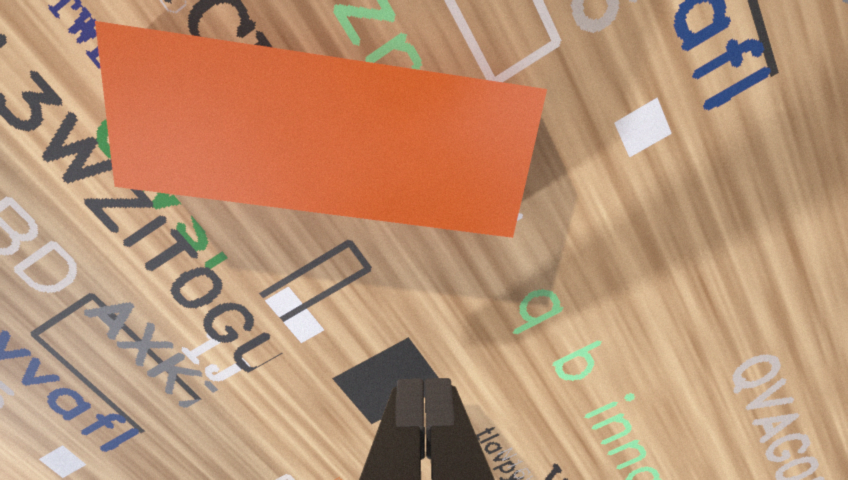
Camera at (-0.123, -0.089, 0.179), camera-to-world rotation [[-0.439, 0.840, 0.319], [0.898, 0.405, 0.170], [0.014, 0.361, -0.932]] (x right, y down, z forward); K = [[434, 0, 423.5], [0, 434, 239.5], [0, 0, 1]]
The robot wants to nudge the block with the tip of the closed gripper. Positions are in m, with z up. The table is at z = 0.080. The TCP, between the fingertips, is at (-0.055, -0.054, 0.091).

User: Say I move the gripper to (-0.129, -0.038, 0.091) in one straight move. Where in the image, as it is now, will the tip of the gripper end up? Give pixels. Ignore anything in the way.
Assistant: (651, 158)

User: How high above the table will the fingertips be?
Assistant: 0.011 m

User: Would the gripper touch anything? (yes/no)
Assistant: no
